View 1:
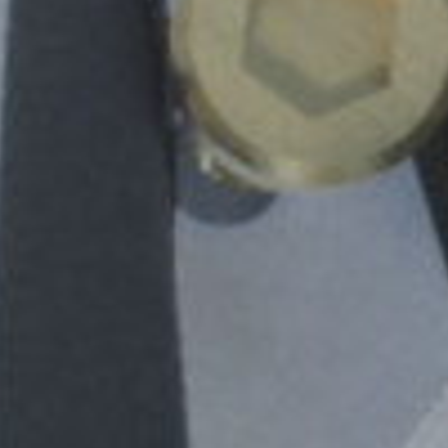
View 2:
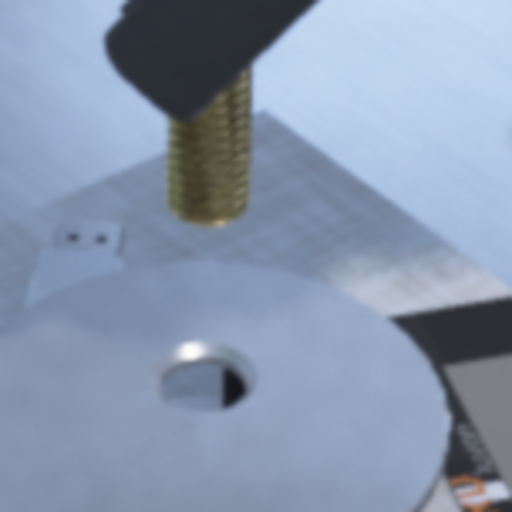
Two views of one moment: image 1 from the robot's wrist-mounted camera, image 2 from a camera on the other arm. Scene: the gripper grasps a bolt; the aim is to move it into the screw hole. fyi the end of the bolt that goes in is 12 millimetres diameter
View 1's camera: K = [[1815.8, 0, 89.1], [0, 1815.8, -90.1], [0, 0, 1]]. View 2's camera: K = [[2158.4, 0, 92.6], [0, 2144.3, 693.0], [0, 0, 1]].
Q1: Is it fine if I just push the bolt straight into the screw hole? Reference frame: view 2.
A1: Yes. It's lined up and straight, so slide it straight in.
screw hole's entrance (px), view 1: (225, 162)
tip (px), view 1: (253, 128)
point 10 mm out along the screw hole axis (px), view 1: (232, 153)
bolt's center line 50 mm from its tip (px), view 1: (320, 34)
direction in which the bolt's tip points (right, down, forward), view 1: [0.00, 0.23, 0.97]
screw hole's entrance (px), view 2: (204, 377)
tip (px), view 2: (208, 204)
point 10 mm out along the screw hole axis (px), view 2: (205, 325)
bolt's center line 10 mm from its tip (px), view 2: (209, 144)
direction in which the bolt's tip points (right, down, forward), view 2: [0.03, 0.66, 0.75]
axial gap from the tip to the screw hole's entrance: 32 mm
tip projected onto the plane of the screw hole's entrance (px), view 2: (204, 376)
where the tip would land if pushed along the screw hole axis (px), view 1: (227, 162)
